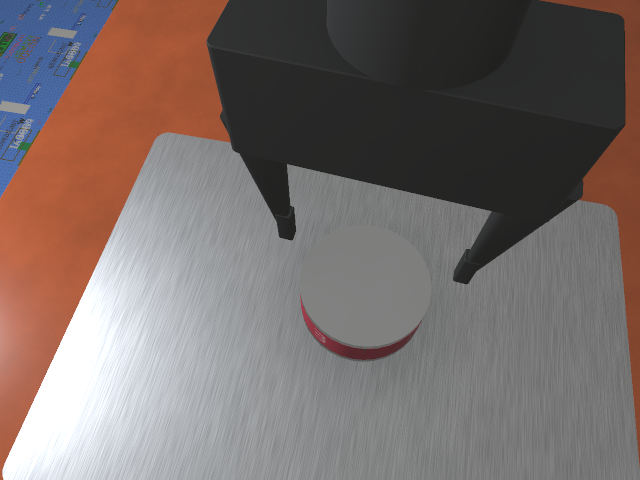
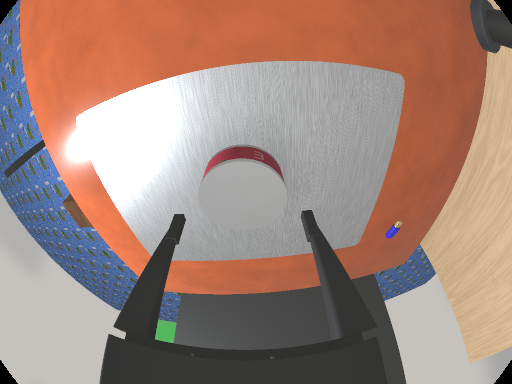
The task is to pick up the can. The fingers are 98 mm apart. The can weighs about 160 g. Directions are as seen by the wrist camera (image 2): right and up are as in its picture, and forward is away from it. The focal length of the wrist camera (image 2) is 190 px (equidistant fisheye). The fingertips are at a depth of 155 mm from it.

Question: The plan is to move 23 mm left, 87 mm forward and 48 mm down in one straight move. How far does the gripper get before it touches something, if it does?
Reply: All the way

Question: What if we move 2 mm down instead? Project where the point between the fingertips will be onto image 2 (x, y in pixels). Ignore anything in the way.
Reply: (241, 218)

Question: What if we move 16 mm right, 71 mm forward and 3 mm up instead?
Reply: (260, 205)

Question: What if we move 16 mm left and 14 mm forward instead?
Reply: (225, 213)

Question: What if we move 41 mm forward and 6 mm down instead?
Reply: (244, 217)

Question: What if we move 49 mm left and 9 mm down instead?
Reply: (185, 224)

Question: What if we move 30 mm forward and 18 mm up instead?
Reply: (244, 193)

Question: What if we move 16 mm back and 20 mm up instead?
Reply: (240, 191)

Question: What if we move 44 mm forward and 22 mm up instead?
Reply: (245, 189)
